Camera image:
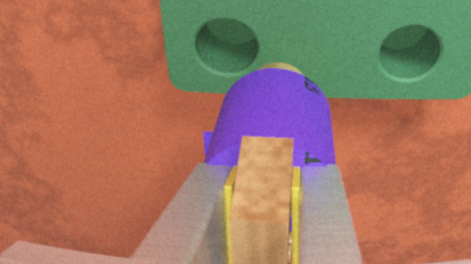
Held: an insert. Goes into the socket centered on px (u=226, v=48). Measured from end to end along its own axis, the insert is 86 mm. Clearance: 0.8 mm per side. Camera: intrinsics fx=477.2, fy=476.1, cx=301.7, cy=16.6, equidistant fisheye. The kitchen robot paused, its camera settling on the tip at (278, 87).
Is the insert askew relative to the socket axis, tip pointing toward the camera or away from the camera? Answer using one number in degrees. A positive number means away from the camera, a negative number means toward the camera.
10

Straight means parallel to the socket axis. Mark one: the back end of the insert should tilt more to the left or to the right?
right

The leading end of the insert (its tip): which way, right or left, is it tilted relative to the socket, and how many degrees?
Right, 2°

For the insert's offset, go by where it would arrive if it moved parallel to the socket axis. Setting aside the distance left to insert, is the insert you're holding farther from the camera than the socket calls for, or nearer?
Farther

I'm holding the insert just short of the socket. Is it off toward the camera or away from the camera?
It's off away from the camera.

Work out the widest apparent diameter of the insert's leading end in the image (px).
55 px

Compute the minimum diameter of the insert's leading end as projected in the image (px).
49 px

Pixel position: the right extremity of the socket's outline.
(257, 53)

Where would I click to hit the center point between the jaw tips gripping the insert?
(267, 201)

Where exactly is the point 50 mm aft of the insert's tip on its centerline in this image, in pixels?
(269, 174)

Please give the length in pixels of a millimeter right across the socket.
2.9

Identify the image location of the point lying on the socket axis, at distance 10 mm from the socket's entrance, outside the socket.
(221, 64)

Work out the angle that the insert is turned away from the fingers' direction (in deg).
18°

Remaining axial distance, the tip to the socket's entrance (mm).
2.6 mm

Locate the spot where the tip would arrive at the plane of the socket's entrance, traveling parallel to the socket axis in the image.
(278, 83)

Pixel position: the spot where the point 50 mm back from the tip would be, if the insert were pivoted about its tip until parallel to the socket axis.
(270, 197)

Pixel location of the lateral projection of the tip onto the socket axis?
(224, 52)
